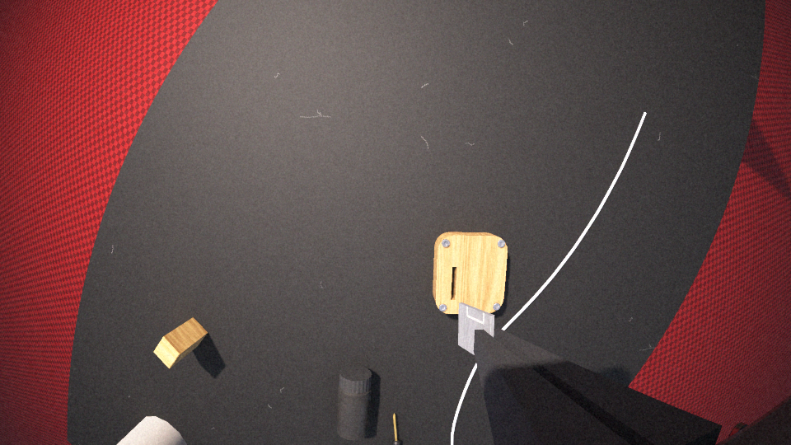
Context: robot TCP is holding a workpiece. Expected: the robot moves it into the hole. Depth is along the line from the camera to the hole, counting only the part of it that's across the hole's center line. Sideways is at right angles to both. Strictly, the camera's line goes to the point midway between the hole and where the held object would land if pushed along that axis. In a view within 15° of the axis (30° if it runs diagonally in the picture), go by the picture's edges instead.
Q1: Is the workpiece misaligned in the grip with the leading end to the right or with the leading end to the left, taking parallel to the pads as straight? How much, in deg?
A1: 17° left

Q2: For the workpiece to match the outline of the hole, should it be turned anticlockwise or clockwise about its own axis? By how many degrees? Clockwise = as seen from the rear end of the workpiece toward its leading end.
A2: 1° clockwise

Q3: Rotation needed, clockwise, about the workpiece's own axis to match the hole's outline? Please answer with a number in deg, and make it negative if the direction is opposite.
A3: 1

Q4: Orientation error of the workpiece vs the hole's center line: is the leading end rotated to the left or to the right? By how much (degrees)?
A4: 18° left

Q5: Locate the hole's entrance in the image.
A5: (453, 283)

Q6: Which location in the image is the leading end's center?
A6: (460, 323)

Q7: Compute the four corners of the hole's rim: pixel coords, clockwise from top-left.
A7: (452, 266), (456, 266), (455, 300), (450, 300)

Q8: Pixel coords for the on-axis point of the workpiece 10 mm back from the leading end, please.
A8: (469, 328)

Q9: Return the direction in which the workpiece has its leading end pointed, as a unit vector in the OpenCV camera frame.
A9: [-0.30, 0.02, 0.95]

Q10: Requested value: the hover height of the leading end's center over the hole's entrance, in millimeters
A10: 67.2

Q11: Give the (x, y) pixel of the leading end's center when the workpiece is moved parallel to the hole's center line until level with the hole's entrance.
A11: (443, 289)

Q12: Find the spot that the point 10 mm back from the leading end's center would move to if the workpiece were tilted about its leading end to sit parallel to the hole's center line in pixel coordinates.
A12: (463, 330)
